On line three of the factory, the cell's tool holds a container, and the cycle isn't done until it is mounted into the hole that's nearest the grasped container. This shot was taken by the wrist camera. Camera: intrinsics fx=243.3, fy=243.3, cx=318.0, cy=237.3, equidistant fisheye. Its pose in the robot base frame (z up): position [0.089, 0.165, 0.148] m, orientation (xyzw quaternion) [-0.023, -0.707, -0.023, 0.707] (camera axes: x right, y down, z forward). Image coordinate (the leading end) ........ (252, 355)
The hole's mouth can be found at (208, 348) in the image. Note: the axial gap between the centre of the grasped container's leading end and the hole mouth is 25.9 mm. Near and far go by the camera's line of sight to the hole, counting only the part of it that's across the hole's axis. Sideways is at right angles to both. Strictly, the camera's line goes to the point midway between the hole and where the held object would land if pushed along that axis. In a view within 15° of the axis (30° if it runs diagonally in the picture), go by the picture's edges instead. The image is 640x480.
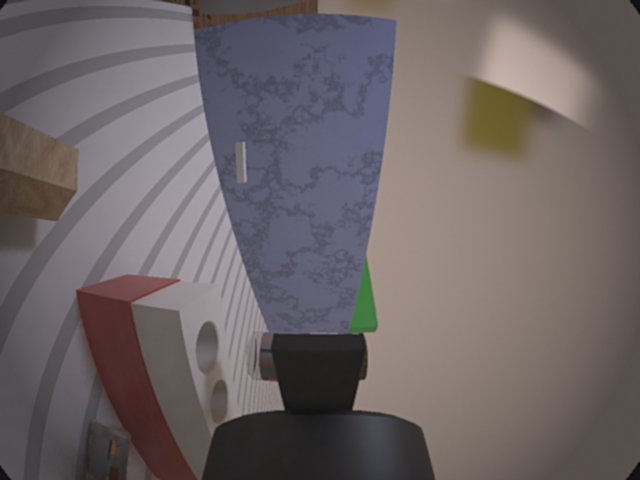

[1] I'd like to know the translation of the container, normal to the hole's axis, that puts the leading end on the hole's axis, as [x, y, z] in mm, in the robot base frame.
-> [0.9, -2.0, 0.0]
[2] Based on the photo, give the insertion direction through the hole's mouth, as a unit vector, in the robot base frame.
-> [0.00, 0.00, -1.00]
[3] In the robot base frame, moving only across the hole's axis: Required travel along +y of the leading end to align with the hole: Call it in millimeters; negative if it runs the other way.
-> -2.0
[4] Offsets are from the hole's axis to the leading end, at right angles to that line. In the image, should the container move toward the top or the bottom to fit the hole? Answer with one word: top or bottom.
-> top
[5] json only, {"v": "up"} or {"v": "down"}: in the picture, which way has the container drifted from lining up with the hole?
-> {"v": "down"}
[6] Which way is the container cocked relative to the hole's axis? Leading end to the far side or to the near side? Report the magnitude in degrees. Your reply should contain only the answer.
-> 0.0°
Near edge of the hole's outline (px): (196, 346)
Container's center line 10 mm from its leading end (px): (269, 356)
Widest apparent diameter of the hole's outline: 53 px
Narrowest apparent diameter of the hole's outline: 22 px
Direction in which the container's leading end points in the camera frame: [-1.00, 0.00, 0.00]
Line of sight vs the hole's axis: 65.1°
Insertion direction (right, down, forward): [-1.00, 0.00, 0.00]
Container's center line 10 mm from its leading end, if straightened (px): (269, 356)
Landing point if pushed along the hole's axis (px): (210, 350)
